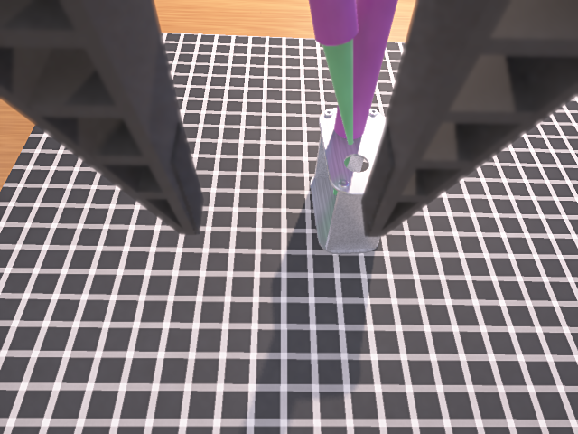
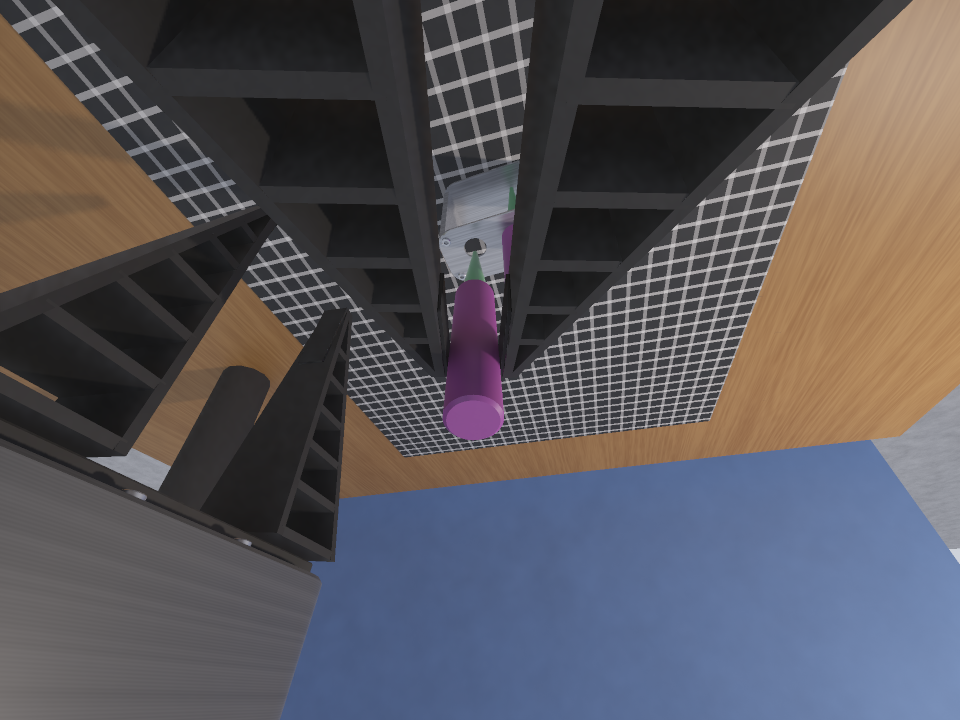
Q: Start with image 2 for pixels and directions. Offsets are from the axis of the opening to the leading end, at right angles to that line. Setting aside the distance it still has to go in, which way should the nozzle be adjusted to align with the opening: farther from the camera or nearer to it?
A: Farther
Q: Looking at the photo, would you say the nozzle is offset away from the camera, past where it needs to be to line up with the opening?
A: No
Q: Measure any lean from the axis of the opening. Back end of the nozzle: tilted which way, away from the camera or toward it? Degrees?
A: Toward the camera, 15°
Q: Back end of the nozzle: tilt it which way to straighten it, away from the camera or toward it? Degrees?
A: Away from the camera, 15°
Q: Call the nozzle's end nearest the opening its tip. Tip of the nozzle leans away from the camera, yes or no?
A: Yes
